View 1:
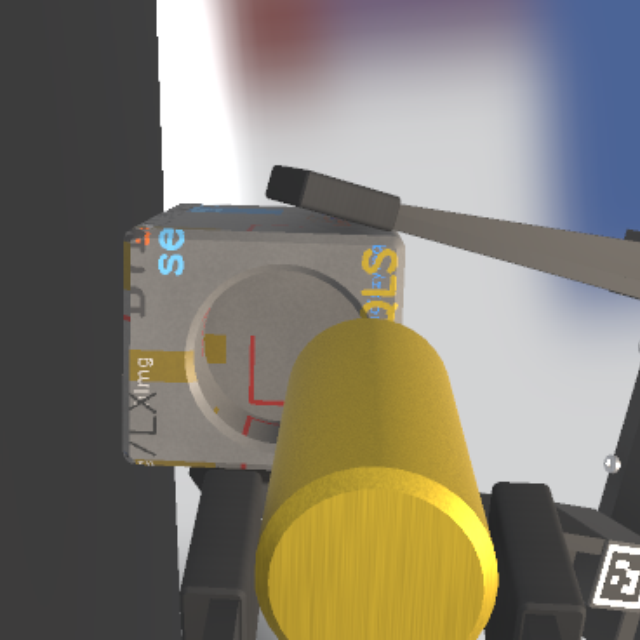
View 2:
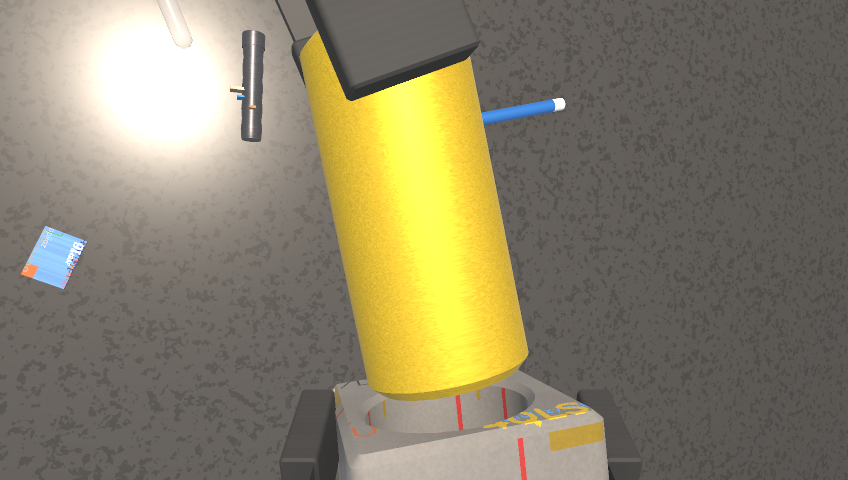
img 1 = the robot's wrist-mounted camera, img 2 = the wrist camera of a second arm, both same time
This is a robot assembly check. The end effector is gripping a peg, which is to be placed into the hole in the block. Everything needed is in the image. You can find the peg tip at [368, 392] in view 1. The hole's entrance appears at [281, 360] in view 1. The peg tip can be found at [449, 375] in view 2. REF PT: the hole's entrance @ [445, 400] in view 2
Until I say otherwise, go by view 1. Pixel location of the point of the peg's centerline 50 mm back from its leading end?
[373, 525]
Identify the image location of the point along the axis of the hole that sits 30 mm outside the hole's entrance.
[271, 404]
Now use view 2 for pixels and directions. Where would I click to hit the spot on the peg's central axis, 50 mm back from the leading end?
[397, 116]
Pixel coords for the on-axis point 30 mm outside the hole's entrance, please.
[431, 267]
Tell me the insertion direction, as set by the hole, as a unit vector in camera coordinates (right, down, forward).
[0.10, 0.99, 0.03]
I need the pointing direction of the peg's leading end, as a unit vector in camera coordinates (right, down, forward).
[0.20, 0.98, 0.04]
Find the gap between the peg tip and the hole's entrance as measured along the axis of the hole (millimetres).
10.0 mm
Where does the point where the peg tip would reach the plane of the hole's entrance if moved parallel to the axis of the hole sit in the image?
[454, 427]
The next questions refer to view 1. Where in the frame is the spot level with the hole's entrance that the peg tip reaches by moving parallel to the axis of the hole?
[367, 378]
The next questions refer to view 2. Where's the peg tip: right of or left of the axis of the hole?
Right
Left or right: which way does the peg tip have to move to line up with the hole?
Left
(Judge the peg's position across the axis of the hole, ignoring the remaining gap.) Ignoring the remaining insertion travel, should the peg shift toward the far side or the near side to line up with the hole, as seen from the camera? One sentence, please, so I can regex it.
It should shift toward the far side.
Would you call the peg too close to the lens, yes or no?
Yes
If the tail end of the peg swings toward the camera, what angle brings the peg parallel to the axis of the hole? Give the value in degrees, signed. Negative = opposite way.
-1
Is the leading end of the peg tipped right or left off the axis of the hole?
Right
